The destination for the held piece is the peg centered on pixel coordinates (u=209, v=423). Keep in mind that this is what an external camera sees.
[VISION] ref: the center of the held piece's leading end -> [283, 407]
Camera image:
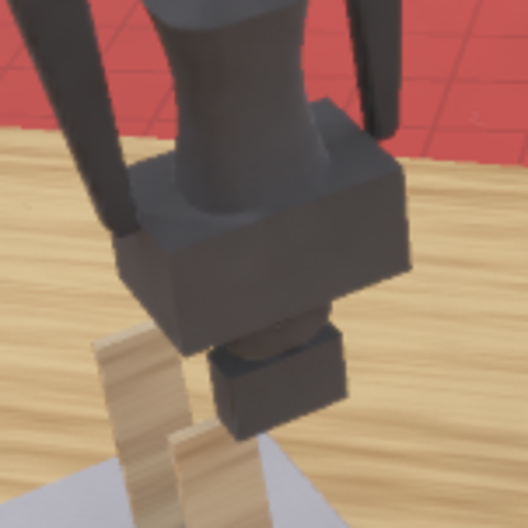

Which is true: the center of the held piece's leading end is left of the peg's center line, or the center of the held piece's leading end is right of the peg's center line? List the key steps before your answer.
Leading end at [283, 407], peg at [209, 423]
Gap along the axis ≈ 3.5 mm
Pushed straight on, it lands at [286, 425]
Its miss has a component of 74.7 px right
Scale that way ≈ 6.84 px/mm
Offset = 74.7 / 6.84 = 10.9 mm
Answer: right

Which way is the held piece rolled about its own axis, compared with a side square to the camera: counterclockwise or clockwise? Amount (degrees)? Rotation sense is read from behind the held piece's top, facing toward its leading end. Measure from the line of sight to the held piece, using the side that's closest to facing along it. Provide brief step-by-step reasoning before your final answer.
Across its leading end, its midline runs from [226, 430] to [338, 384]
Square to the camera, that would run from [220, 415] to [345, 399]
So it's rolled about 22° counterclockwise
Answer: counterclockwise, 22°

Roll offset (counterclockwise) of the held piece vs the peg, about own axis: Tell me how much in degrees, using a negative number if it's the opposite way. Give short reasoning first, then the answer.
Across its leading end, its midline runs from [226, 430] to [338, 384]
Matched to the peg, that would run from [226, 430] to [338, 384]
So it's rolled about 0°
Answer: 0

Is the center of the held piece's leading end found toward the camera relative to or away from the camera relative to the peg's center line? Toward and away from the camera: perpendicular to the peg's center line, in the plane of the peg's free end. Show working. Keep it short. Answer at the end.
Leading end at [283, 407], peg at [209, 423]
Gap along the axis ≈ 3.5 mm
Pushed straight on, it lands at [286, 425]
Its miss has a component of 15.4 px toward the camera
Scale that way ≈ 4.17 px/mm
Offset = 15.4 / 4.17 = 3.7 mm
Answer: toward

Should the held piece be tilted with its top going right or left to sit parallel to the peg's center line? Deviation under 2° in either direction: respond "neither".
neither

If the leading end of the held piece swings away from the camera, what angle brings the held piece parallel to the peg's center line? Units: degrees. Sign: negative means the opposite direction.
-2

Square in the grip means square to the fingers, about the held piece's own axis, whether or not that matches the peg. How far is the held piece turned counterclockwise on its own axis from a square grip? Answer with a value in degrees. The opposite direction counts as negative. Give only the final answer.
0
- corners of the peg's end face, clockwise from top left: [166, 436], [245, 403], [252, 411], [173, 444]
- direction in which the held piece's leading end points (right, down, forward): [0.03, 0.76, 0.64]
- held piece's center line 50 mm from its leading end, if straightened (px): [233, 107]
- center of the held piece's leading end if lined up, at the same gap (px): [206, 405]
